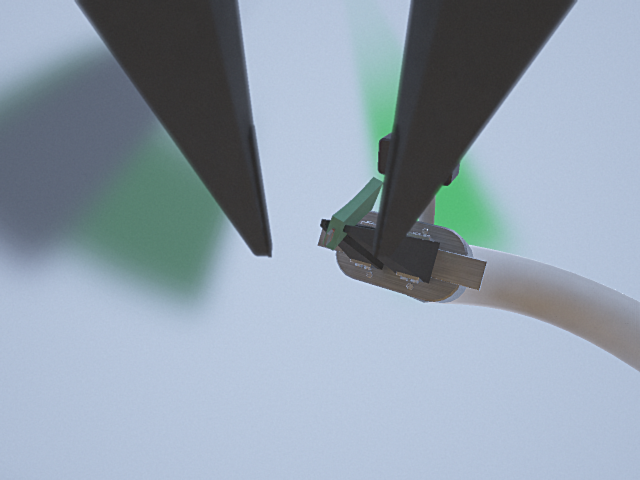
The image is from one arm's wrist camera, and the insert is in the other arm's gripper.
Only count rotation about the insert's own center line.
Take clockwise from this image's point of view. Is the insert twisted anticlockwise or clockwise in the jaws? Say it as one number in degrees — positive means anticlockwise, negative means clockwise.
-19
